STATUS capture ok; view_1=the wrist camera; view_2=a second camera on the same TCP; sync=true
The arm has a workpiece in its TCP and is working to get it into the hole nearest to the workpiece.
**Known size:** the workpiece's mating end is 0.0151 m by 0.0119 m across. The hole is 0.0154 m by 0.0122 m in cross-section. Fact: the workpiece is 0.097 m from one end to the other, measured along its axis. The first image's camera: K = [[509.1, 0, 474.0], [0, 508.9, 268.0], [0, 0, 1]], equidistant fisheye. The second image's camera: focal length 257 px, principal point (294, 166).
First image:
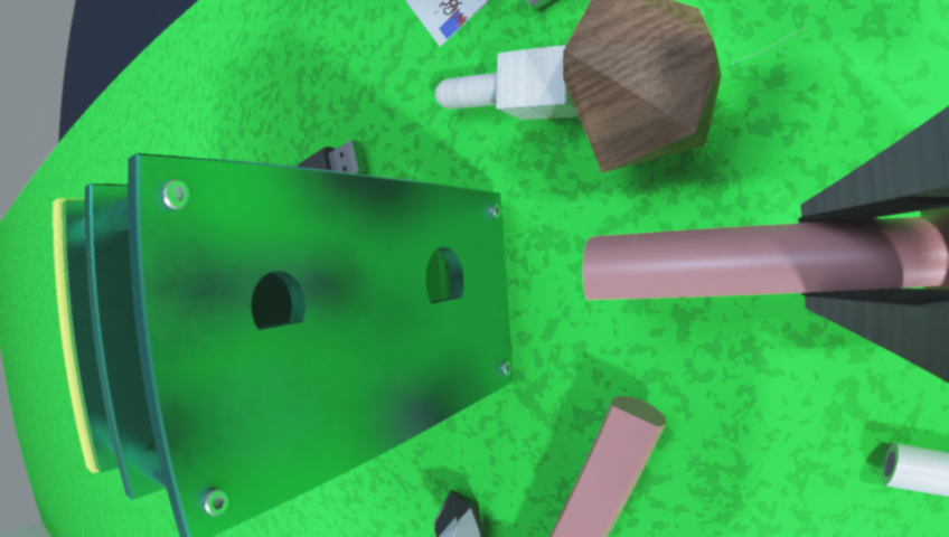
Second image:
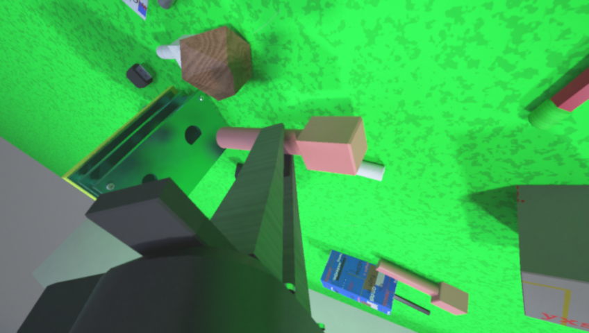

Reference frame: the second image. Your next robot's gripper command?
Roll the workpiece 3 degrees counterclockwise, as seen from its tail end. Then guide it straight in.
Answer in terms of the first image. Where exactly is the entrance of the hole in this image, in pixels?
(445, 280)
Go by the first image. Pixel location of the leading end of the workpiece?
(594, 275)
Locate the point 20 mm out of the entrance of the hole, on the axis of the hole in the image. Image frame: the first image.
(527, 277)
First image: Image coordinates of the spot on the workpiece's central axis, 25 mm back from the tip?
(724, 269)
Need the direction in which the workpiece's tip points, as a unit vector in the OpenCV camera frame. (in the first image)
[-0.86, 0.05, 0.51]
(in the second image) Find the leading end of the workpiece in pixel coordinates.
(224, 137)
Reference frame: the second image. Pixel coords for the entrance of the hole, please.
(193, 135)
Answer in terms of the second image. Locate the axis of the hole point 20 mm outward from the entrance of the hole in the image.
(210, 136)
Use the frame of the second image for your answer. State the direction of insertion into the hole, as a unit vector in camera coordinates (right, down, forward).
[-0.84, -0.11, 0.53]
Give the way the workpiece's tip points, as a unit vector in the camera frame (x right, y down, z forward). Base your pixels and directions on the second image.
[-0.84, -0.11, 0.53]
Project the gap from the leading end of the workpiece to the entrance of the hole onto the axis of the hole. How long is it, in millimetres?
34.4 mm
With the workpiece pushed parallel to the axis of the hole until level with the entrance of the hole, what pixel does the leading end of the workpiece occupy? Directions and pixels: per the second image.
(193, 135)
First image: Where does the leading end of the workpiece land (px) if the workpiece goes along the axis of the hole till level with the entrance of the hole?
(445, 281)
